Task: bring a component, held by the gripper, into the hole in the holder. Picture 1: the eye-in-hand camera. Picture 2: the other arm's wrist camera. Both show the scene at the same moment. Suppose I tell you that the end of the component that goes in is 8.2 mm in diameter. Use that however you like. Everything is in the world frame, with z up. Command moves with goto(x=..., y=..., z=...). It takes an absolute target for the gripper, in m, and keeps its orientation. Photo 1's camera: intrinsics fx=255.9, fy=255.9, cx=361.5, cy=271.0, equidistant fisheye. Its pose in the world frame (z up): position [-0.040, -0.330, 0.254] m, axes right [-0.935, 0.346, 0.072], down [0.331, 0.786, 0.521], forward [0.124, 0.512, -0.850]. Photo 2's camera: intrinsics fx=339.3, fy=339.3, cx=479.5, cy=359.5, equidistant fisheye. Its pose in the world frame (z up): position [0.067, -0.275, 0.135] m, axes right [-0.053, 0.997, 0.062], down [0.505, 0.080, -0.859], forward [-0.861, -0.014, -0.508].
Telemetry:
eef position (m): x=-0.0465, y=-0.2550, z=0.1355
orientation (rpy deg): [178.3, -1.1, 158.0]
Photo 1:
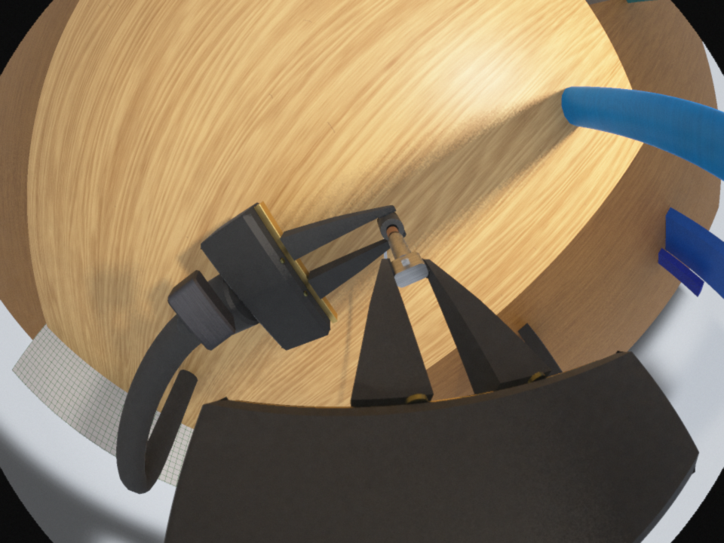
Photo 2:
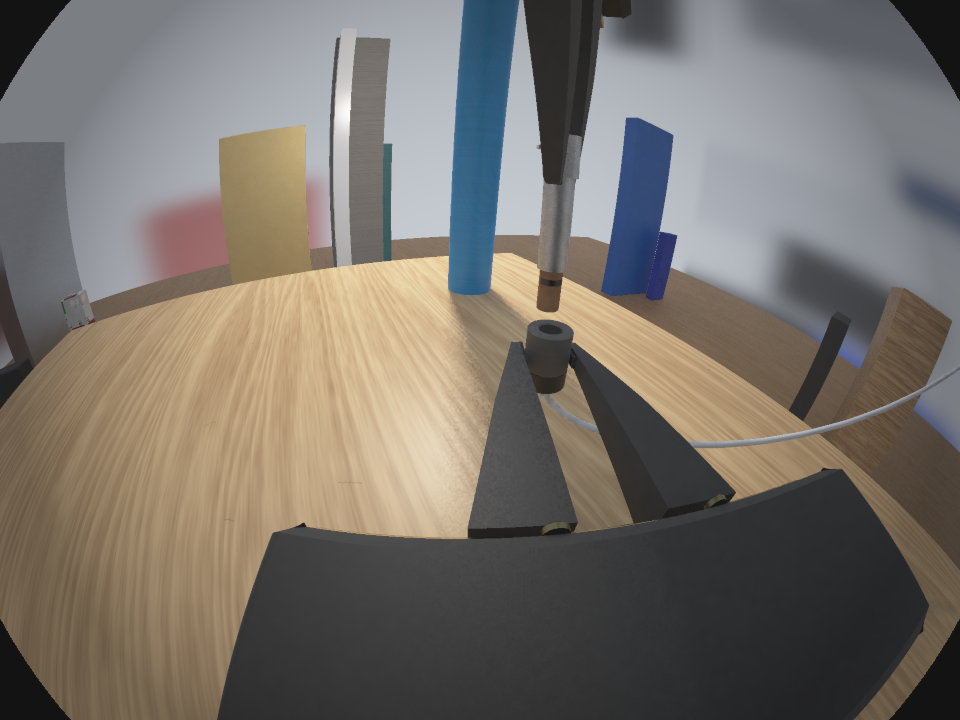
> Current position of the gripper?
x=-0.0465, y=-0.2550, z=0.1355

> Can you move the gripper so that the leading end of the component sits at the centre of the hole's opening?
goto(x=-0.0475, y=-0.2523, z=0.1272)
